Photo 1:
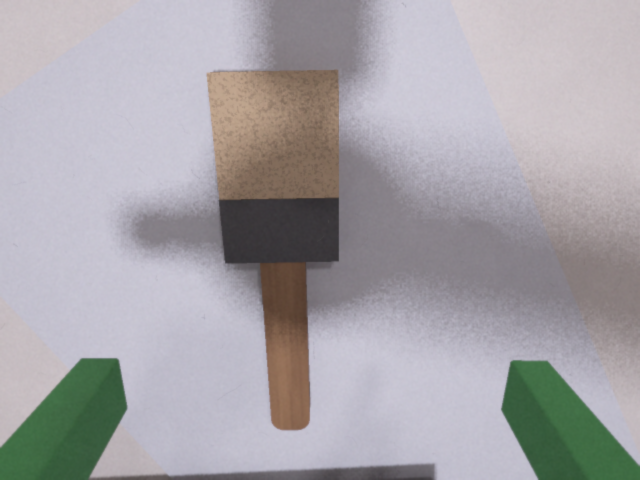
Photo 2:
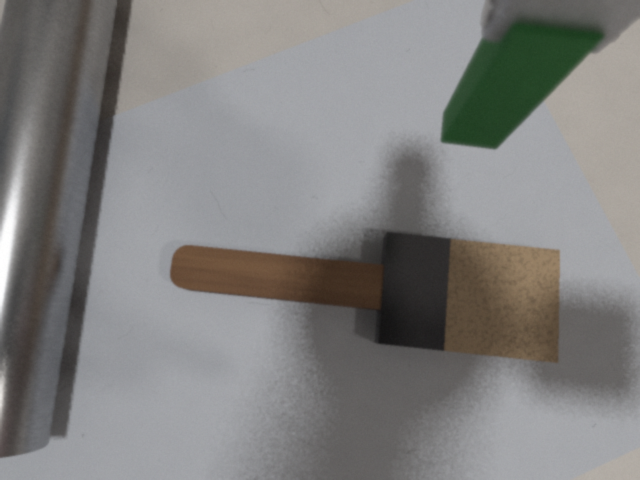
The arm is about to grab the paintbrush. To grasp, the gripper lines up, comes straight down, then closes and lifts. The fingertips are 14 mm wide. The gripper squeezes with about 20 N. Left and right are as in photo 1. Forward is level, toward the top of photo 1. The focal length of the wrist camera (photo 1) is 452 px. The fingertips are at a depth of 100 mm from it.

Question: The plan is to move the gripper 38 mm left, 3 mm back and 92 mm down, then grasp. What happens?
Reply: A finger hits the paintbrush on the way in.

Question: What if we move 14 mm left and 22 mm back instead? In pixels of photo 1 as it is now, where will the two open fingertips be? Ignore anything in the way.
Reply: (79, 459) and (434, 460)
